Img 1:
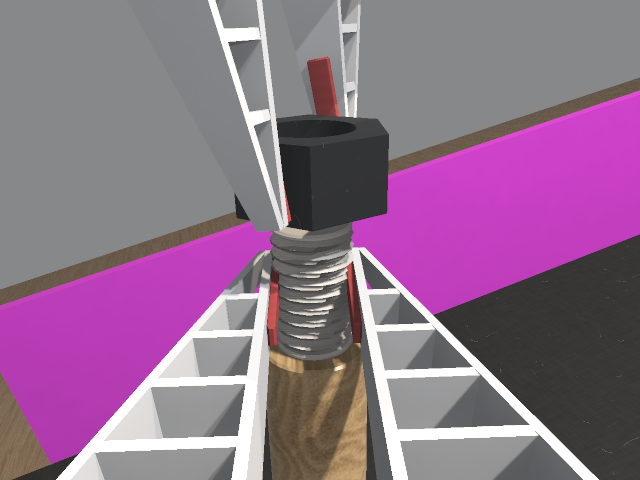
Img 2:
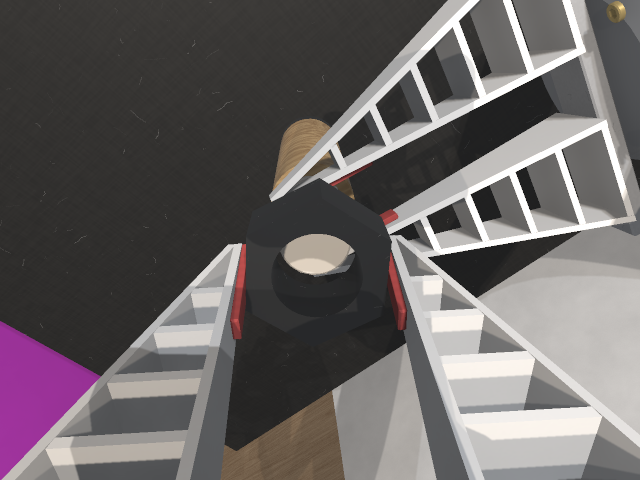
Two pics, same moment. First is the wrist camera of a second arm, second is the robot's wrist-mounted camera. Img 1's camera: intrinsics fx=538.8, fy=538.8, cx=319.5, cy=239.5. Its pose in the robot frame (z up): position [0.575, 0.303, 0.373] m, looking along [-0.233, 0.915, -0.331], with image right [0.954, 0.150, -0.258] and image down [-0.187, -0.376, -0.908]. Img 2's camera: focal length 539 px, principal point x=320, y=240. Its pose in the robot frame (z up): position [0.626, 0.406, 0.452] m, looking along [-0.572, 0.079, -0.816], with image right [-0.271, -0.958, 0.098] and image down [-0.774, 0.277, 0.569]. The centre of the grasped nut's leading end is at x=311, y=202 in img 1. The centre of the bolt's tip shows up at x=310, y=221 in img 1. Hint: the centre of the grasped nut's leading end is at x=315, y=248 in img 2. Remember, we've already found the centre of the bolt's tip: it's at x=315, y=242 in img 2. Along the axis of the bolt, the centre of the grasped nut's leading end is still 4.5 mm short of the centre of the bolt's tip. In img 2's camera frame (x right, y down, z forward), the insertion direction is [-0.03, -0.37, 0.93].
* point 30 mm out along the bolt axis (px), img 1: x=306, y=87
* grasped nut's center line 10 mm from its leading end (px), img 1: x=310, y=159
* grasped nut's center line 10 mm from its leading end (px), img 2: x=316, y=264
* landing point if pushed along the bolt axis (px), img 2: x=315, y=241
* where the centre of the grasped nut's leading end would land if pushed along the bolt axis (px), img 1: x=312, y=221
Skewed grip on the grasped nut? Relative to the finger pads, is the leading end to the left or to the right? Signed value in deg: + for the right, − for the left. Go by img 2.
0
